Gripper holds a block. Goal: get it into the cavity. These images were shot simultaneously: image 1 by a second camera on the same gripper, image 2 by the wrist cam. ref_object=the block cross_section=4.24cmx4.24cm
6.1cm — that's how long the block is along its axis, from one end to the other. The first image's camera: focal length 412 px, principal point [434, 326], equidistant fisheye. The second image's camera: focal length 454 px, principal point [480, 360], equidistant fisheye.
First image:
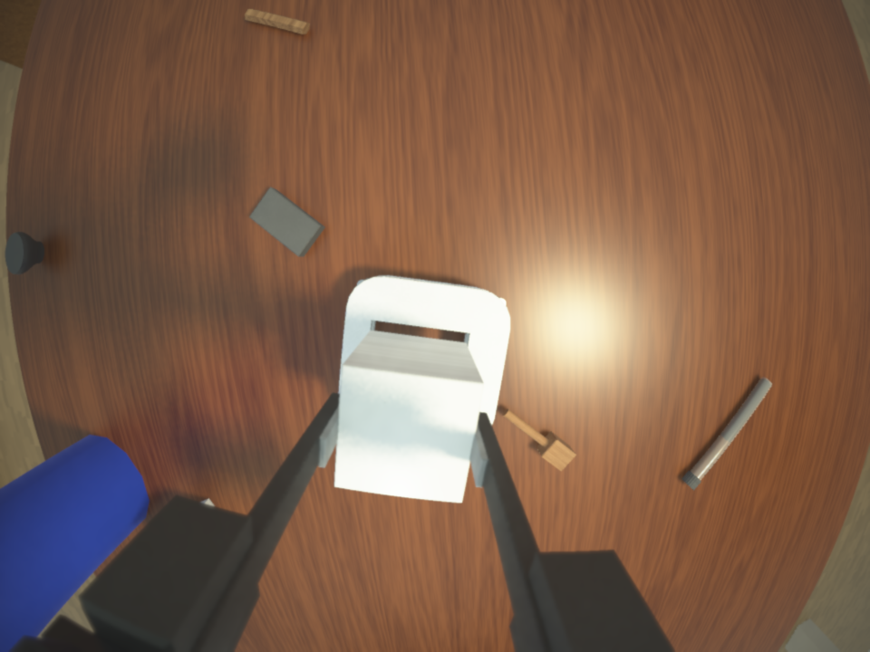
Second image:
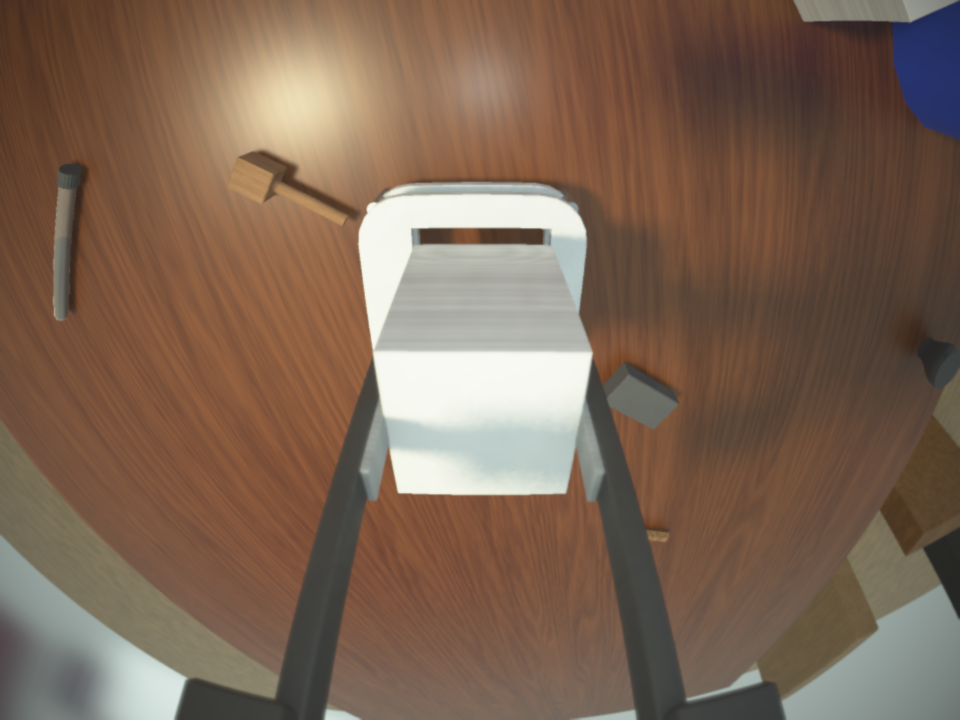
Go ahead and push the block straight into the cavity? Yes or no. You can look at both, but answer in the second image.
Yes. It's lined up and straight, so slide it straight in.
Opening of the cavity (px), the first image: [414, 374]
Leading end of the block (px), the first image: [412, 382]
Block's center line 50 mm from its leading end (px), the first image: [406, 426]
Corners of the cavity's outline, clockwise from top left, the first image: [371, 319], [470, 332], [455, 425], [361, 413]
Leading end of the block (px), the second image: [482, 304]
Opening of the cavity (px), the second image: [481, 290]
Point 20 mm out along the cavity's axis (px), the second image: [480, 318]
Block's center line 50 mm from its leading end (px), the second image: [482, 403]
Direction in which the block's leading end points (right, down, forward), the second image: [0.01, -0.56, 0.83]
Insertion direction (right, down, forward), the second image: [0.01, -0.57, 0.82]
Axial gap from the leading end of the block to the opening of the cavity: 11.8 mm
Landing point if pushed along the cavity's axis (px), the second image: [482, 289]
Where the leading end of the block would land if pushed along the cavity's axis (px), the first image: [413, 375]
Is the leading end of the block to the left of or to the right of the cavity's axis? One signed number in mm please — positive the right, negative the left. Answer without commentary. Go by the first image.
-0.6
